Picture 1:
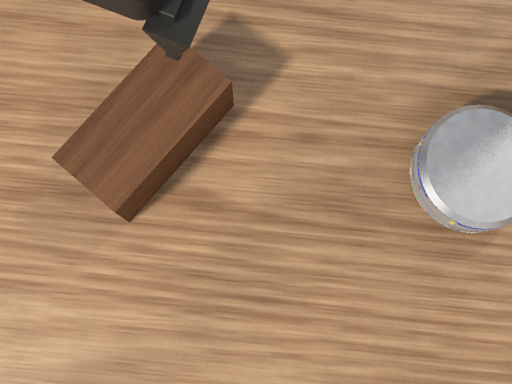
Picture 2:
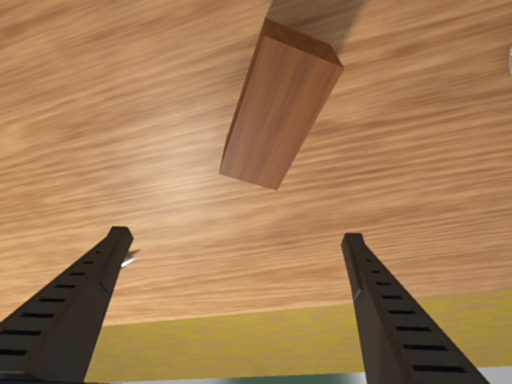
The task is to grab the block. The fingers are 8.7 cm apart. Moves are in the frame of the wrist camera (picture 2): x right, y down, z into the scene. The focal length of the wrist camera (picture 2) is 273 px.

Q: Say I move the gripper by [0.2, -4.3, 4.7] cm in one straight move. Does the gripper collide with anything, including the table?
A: No.

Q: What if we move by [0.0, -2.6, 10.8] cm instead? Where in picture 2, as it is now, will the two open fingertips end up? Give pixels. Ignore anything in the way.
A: [192, 180] and [300, 182]

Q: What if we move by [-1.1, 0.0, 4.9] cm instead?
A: [150, 220] and [297, 224]

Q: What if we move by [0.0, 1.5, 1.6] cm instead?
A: [146, 259] and [331, 265]

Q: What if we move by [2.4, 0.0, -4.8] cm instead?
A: [140, 262] and [510, 274]

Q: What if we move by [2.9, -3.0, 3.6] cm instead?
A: [214, 167] and [374, 171]

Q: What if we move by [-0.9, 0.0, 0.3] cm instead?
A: [114, 231] and [319, 237]

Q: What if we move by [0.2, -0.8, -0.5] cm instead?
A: [130, 215] and [350, 221]
